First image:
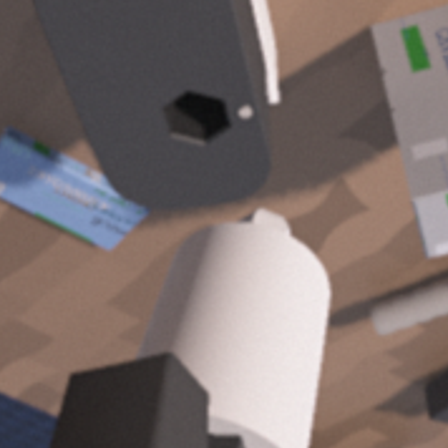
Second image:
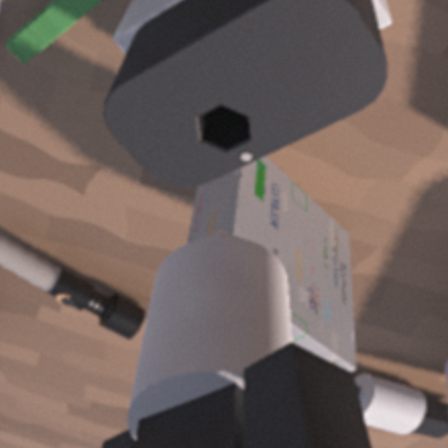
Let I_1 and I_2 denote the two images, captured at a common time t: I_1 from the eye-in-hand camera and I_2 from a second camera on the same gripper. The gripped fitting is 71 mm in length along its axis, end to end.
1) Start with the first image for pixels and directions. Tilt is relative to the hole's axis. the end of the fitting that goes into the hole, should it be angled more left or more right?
left

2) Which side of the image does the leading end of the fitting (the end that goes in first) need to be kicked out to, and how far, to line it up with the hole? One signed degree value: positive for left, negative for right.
10.5°

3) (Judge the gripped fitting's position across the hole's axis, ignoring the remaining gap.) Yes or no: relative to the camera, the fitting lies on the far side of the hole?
Yes

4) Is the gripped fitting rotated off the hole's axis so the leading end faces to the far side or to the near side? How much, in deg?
8.3 deg to the far side

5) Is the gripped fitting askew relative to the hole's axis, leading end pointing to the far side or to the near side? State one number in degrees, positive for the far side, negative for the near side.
8.3
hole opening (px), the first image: (196, 118)
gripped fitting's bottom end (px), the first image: (264, 226)
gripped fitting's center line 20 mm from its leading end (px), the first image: (239, 323)
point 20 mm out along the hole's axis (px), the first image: (190, 206)
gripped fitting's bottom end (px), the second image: (223, 245)
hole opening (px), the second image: (223, 129)
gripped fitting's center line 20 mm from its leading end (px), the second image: (218, 315)
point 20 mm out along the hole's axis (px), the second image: (212, 197)
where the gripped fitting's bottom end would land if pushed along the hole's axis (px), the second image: (233, 170)
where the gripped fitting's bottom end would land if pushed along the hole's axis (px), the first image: (261, 129)

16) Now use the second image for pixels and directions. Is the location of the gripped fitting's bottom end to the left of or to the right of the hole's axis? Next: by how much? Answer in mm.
3.2 mm right

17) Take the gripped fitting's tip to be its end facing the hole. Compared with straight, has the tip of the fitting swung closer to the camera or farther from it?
farther

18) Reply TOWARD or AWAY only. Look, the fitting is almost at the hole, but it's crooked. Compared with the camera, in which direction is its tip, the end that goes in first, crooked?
AWAY
